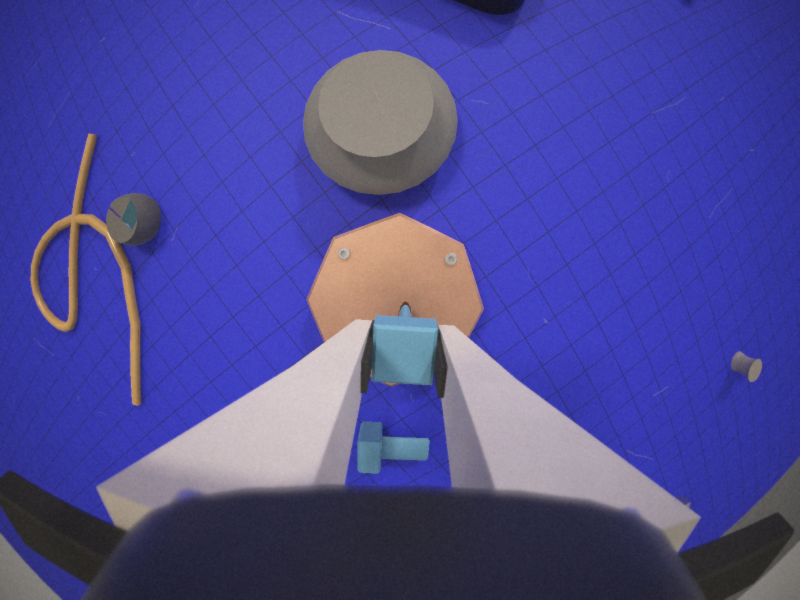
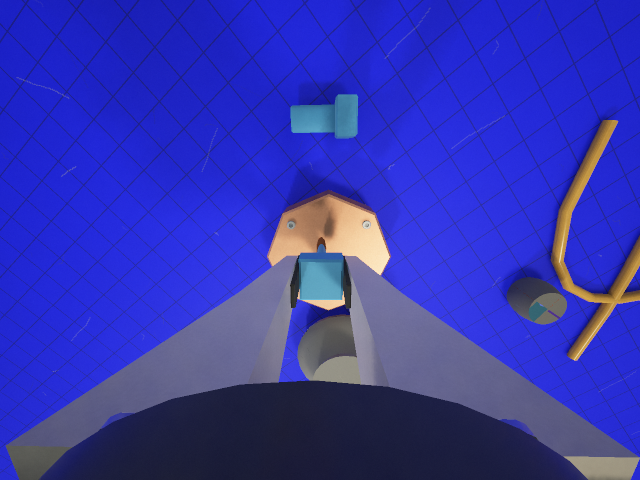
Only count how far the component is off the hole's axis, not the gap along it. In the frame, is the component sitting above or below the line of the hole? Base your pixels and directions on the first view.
Above
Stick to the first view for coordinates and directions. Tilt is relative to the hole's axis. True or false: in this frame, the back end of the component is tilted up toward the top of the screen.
False
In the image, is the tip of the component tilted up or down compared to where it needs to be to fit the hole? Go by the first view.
up
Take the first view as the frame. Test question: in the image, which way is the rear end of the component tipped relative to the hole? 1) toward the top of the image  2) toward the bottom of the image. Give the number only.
2
